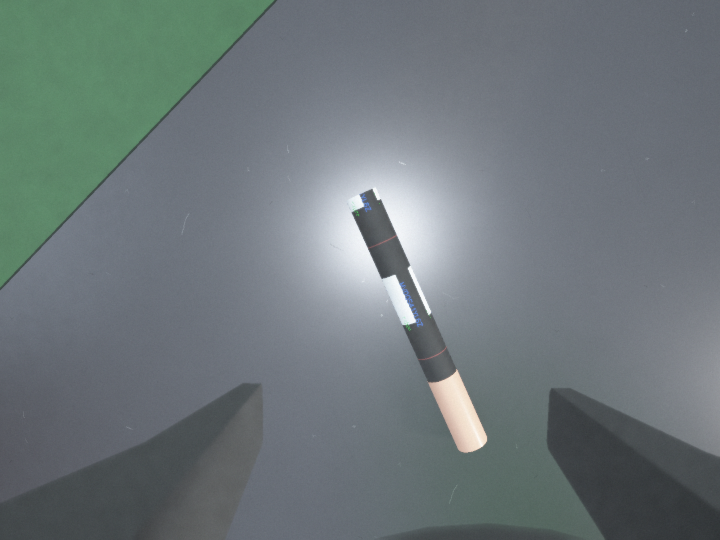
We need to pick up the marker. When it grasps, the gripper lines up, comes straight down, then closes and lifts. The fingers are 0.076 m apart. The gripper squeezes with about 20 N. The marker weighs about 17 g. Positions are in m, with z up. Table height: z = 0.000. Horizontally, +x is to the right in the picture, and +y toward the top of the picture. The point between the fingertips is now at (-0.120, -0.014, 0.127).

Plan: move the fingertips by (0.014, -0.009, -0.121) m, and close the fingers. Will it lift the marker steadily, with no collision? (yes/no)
yes

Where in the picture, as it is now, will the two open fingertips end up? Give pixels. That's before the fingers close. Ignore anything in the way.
(341, 334) and (490, 336)

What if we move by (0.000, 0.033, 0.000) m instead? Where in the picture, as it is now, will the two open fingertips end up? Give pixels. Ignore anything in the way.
(261, 289) and (555, 293)

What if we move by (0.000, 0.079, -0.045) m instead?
(285, 135) and (510, 136)

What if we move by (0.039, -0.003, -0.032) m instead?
(401, 382) and (632, 386)

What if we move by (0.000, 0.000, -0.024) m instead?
(278, 382) and (521, 385)

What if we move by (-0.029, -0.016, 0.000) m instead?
(160, 467) and (439, 472)

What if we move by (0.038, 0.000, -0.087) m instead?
(390, 333) and (564, 336)
